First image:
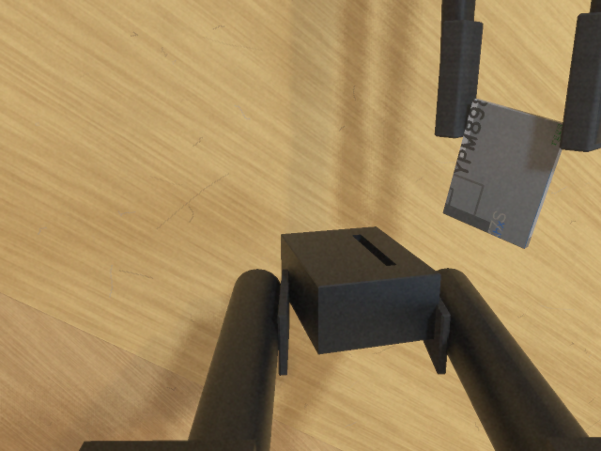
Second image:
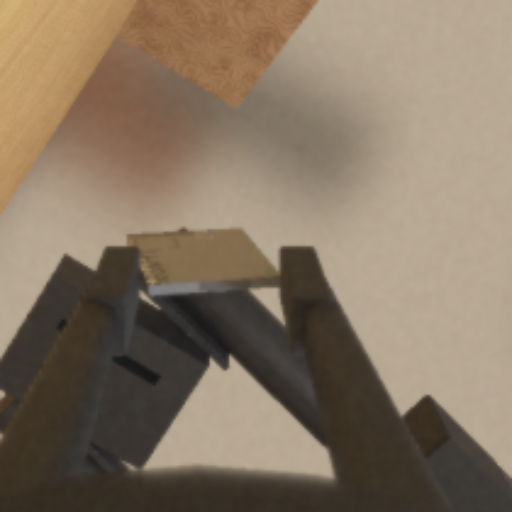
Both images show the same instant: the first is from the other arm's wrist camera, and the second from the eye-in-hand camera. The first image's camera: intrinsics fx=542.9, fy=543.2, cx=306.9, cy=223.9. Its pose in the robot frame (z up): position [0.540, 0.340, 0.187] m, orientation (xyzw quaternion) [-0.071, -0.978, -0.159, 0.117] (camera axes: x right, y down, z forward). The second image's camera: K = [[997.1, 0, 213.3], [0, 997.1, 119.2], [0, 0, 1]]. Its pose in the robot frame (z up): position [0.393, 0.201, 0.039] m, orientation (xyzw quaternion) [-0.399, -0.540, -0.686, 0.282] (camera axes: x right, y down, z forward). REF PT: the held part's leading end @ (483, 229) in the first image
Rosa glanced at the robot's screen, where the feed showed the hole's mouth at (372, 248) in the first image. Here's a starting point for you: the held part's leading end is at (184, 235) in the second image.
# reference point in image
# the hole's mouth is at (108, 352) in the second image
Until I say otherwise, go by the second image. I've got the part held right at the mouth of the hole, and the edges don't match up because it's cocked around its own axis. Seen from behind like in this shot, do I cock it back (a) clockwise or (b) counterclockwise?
a
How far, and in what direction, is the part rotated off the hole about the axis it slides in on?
32 degrees counterclockwise
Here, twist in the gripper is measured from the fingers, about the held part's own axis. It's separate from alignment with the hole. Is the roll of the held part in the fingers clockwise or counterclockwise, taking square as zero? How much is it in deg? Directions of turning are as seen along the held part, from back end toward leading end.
0 degrees
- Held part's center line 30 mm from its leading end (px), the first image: (517, 119)
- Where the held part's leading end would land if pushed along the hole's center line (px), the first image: (482, 239)
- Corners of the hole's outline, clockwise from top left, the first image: (351, 235), (360, 234), (397, 265), (386, 266)
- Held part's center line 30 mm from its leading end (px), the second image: (213, 282)
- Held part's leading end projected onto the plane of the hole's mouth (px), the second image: (185, 232)
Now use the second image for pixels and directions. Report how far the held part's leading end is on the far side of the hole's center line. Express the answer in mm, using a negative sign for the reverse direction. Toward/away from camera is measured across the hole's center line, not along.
-29.4
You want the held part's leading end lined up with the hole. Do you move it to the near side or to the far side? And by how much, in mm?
Far side, 29.4 mm
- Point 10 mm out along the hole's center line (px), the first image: (373, 210)
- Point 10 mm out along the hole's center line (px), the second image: (103, 371)
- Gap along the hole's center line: 2.6 mm
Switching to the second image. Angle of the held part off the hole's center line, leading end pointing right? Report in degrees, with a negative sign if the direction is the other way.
-12
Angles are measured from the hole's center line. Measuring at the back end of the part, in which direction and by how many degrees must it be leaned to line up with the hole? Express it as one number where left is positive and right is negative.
+12°
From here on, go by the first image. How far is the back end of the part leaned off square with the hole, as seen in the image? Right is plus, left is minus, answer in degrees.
10°
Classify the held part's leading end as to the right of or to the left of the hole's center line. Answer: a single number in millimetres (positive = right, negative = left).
27.6
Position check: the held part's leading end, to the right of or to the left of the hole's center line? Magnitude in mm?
Right, 27.6 mm
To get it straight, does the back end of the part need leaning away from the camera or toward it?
Away from the camera
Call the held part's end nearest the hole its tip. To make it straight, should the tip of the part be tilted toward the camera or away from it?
The tip should be tilted 7° toward the camera.
